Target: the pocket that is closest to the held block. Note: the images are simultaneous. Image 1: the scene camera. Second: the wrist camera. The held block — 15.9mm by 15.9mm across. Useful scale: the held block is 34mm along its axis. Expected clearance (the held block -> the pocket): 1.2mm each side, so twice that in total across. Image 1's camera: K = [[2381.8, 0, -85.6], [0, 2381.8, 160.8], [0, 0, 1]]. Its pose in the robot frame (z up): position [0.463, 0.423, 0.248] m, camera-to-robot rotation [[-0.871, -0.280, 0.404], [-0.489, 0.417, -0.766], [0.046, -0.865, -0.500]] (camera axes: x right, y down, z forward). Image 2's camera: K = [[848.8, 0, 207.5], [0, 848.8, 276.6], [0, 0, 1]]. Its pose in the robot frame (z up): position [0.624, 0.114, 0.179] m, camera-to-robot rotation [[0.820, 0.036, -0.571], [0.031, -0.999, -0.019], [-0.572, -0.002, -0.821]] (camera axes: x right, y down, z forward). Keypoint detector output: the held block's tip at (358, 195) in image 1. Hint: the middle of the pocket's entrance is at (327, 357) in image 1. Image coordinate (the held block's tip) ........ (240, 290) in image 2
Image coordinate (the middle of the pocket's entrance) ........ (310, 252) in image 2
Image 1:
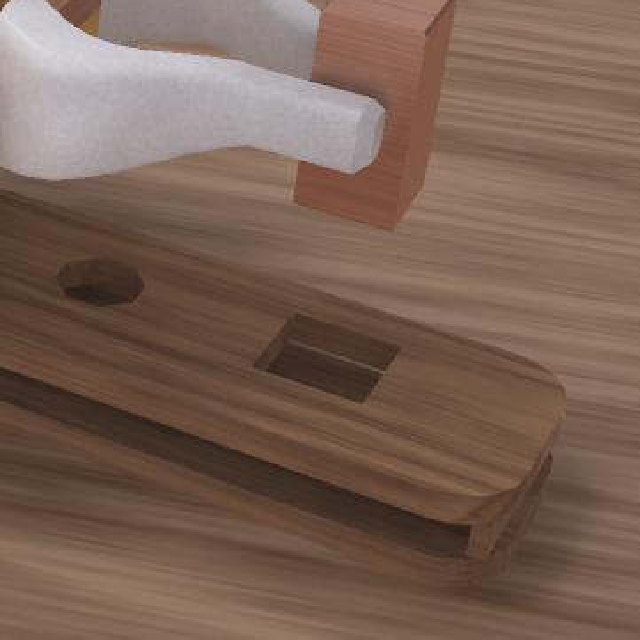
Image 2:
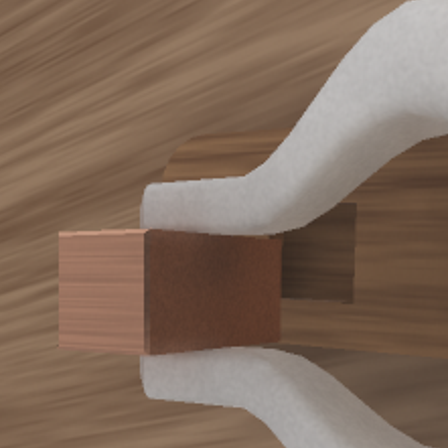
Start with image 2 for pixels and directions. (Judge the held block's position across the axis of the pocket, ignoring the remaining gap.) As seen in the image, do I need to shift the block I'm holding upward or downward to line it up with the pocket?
upward
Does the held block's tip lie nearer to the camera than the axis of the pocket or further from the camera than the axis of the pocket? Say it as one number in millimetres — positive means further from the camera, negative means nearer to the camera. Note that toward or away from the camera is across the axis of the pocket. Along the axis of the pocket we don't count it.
-1
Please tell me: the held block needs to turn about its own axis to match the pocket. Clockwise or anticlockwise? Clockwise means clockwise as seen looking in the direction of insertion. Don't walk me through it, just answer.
Clockwise
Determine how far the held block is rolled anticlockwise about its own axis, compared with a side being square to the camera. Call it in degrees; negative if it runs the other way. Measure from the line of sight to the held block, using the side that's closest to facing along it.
-1
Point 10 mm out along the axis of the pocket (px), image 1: (335, 304)
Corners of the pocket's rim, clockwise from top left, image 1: (294, 312), (402, 347), (362, 404), (251, 366)
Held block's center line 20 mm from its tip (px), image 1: (376, 81)
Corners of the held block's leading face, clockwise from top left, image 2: (203, 245), (279, 243), (279, 337), (202, 334)
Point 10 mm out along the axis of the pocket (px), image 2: (283, 250)
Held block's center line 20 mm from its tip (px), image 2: (164, 291)
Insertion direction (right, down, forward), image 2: [0.57, 0.00, 0.82]
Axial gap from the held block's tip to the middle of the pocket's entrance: 26 mm
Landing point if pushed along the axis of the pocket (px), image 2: (314, 288)
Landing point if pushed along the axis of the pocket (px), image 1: (336, 334)
